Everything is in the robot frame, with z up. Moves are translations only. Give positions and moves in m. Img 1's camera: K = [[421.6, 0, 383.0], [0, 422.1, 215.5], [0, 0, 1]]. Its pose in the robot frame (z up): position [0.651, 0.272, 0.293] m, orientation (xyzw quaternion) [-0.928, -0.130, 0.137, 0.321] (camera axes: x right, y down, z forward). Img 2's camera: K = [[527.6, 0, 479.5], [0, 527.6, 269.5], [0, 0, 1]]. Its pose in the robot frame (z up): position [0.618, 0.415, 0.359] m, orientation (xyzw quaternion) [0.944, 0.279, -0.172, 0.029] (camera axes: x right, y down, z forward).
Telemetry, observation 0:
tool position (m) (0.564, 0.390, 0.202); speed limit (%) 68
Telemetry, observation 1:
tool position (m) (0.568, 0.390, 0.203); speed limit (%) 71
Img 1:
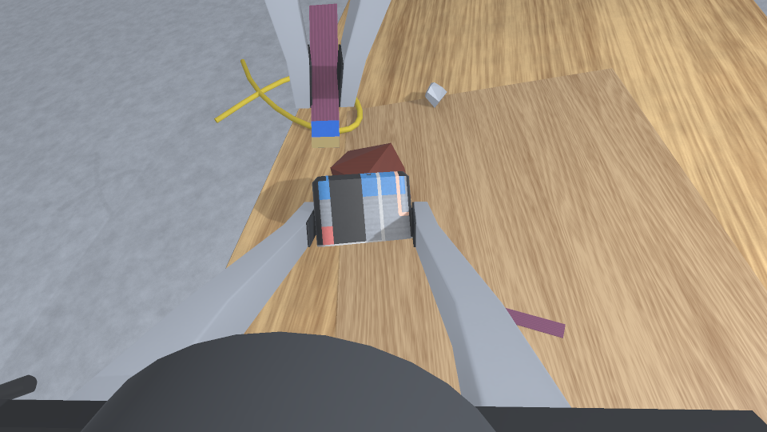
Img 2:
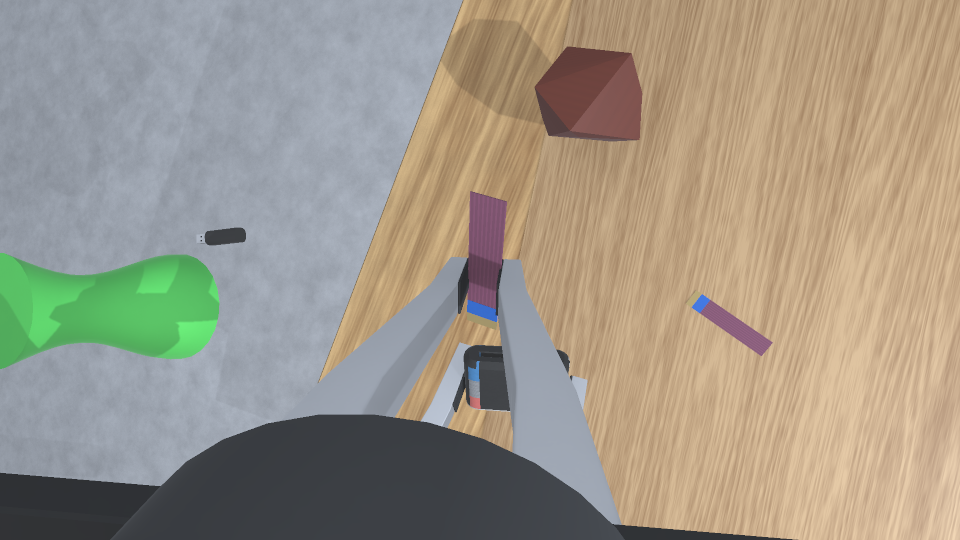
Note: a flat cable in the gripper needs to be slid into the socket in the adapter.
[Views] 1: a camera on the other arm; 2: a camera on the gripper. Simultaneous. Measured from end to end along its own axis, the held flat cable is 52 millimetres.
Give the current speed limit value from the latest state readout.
71%
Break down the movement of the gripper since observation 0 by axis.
(0.004, 0.000, 0.001)
